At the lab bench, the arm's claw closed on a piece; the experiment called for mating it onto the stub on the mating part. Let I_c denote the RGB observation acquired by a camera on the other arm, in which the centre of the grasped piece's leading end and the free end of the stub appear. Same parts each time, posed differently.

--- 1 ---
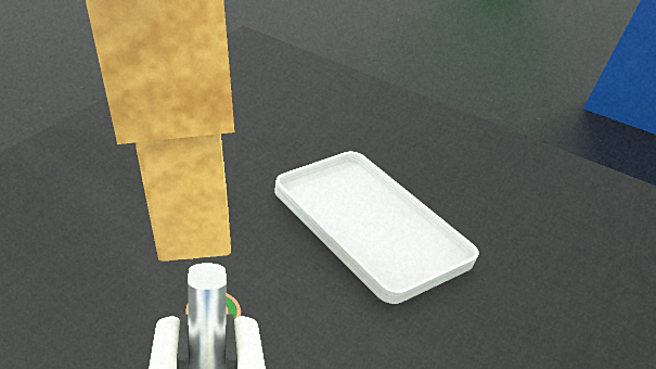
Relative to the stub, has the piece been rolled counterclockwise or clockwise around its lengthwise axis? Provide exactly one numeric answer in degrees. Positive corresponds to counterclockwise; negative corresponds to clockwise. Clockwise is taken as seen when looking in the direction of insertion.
0
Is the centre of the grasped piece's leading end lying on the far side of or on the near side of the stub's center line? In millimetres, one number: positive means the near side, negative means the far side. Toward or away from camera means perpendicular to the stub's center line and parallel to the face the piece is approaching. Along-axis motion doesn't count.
-0.1
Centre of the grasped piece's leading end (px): [194, 228]
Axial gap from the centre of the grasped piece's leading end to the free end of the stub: 8.4 mm

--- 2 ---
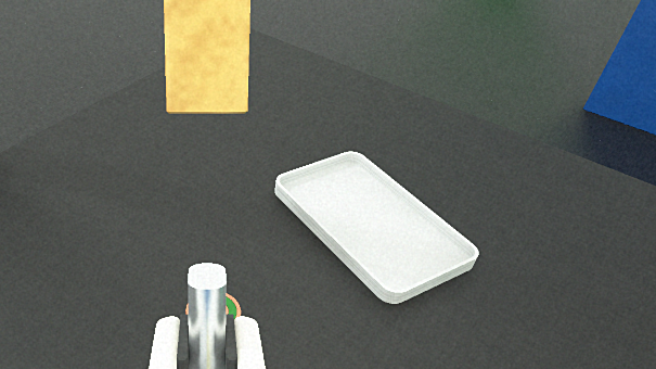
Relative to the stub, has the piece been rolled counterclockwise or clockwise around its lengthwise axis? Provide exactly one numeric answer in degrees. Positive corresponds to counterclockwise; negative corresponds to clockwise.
0
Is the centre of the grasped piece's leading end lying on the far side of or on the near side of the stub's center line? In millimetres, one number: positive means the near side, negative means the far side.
0.0
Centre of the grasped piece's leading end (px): [207, 105]
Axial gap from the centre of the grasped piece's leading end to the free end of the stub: 28.2 mm

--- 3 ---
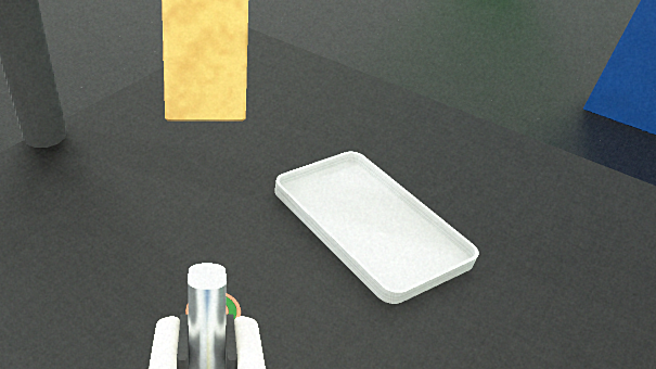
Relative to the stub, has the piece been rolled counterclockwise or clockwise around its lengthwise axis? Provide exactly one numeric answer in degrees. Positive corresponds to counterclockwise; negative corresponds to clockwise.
0
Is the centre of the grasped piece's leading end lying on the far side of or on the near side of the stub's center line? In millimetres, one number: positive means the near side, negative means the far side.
-0.1
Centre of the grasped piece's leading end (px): [205, 112]
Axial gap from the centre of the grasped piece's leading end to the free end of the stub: 27.2 mm

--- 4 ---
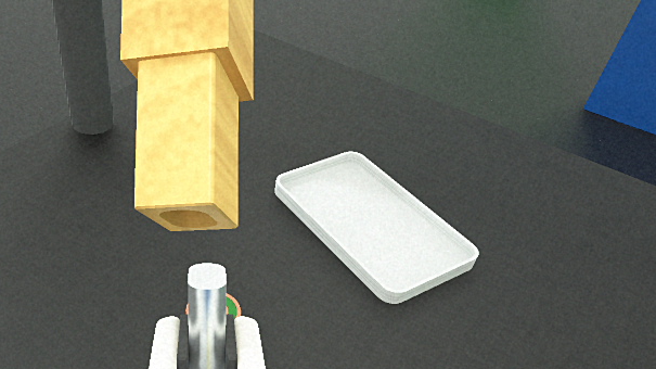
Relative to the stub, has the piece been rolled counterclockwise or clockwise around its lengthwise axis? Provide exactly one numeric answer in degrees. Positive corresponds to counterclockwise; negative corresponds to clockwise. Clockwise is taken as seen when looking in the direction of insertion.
-15
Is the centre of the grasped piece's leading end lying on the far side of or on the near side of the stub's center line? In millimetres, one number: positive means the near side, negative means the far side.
9.8
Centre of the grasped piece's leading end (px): [189, 219]
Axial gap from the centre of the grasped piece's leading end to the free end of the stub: 13.3 mm

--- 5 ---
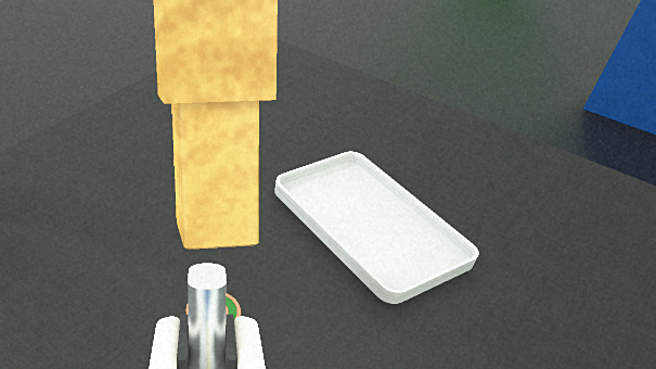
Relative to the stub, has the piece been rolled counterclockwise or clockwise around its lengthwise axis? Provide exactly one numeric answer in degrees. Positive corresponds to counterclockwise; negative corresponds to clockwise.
7
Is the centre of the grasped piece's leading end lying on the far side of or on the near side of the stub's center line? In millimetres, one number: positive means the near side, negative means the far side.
1.3
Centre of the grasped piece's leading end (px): [215, 233]
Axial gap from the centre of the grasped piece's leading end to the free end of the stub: 8.1 mm

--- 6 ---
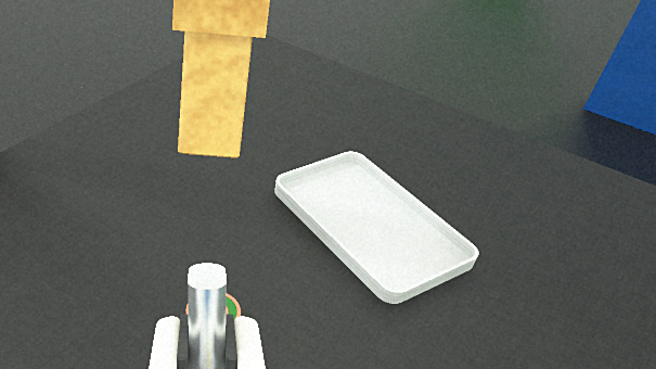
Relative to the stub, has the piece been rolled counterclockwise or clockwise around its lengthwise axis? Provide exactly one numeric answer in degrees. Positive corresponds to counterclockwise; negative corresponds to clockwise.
0
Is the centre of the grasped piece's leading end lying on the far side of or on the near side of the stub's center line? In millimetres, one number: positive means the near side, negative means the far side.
-24.5
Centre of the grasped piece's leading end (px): [208, 143]
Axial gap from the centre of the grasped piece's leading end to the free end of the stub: 17.5 mm

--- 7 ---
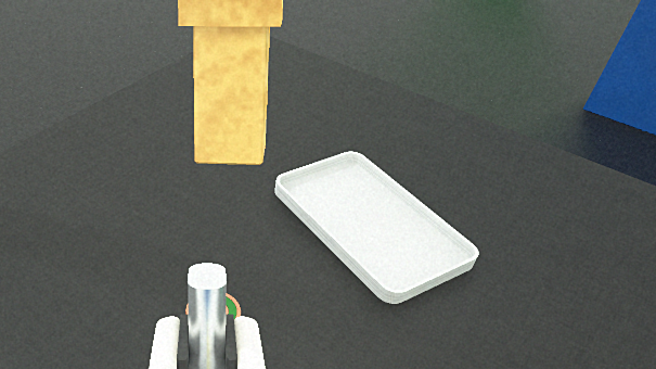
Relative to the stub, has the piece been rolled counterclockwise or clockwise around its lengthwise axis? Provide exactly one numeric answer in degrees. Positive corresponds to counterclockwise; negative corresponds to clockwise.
-7
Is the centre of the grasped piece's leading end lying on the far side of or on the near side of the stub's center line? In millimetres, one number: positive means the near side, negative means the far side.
-13.2
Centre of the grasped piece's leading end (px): [231, 154]
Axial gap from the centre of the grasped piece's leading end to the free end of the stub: 17.9 mm

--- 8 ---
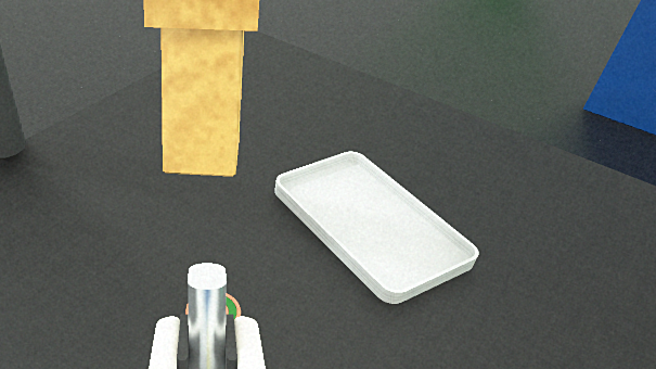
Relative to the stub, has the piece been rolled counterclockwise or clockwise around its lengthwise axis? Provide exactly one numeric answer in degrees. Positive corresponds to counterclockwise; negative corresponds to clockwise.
-4
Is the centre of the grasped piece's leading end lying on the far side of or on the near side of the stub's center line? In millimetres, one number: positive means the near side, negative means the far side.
-5.5
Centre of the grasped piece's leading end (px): [202, 159]
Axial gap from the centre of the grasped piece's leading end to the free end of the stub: 18.7 mm
